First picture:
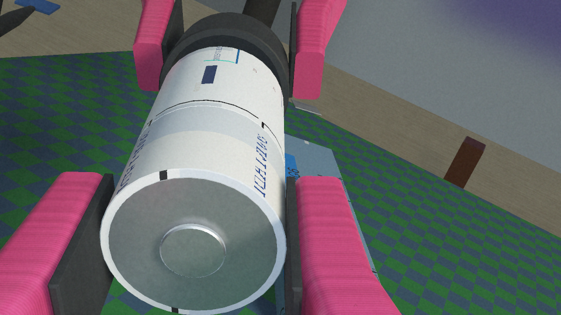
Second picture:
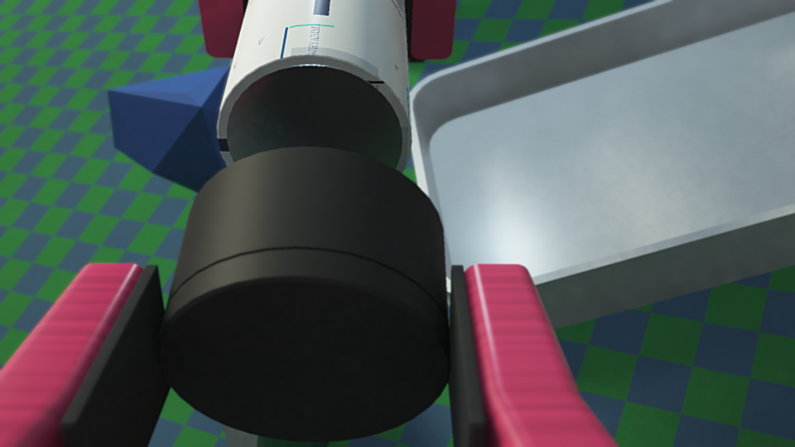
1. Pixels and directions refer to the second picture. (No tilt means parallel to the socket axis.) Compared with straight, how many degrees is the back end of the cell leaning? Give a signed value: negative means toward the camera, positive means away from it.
+6°
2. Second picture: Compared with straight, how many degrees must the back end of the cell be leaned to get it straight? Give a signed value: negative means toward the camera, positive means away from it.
-6°
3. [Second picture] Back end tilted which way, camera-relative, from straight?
Away from the camera.
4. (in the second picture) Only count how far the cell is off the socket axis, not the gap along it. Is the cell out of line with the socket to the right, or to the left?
left
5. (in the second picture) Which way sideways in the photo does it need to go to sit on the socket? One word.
right
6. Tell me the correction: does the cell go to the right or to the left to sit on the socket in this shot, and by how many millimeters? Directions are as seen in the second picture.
To the right, 1.9 millimeters
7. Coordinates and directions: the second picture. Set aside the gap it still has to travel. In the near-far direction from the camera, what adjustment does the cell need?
Move it farther from the camera.
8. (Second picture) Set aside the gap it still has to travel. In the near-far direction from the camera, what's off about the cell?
It's too near the camera.
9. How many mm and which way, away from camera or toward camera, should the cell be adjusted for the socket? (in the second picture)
2.8 mm away from the camera.
